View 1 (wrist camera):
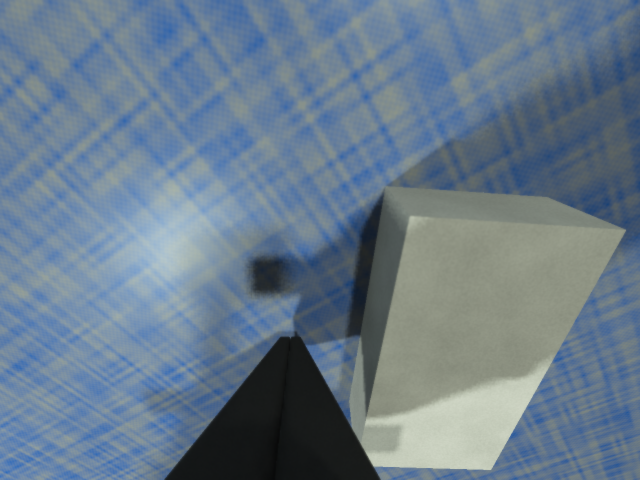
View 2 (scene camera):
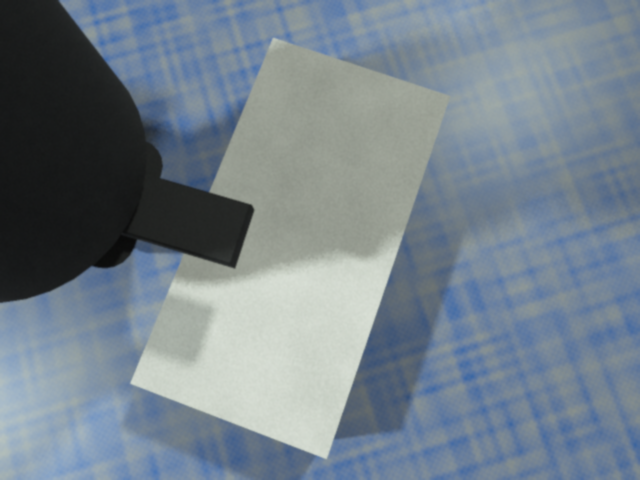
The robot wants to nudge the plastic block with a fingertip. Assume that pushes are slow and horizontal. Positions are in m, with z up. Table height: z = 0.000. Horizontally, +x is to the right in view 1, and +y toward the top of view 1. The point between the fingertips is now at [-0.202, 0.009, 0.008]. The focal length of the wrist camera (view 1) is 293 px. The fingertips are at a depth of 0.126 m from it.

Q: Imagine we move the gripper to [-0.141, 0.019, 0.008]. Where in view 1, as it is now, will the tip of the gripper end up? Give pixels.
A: [435, 330]

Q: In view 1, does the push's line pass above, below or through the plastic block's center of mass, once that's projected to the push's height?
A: Through it

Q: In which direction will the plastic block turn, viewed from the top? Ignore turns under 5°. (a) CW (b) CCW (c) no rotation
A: c
